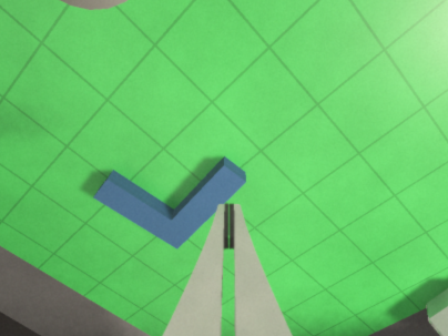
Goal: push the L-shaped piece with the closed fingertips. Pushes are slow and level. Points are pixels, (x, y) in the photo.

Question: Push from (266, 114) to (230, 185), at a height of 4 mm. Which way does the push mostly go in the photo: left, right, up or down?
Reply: down

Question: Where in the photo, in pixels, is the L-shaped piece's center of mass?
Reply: (173, 204)

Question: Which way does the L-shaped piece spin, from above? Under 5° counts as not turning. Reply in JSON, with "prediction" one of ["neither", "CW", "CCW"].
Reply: {"prediction": "CW"}
